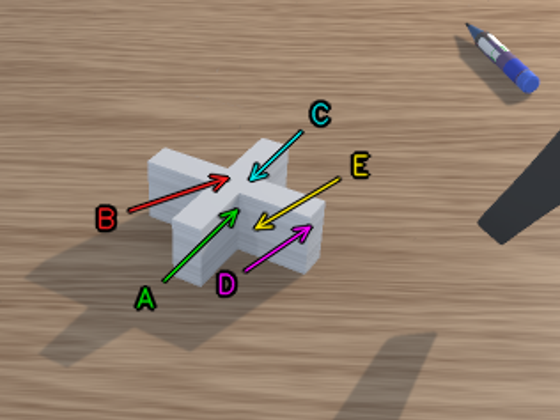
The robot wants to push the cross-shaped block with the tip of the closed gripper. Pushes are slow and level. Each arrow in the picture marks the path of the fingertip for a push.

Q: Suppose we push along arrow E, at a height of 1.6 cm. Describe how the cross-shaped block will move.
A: It slides, and turns clockwise by about 30° (seen from above).
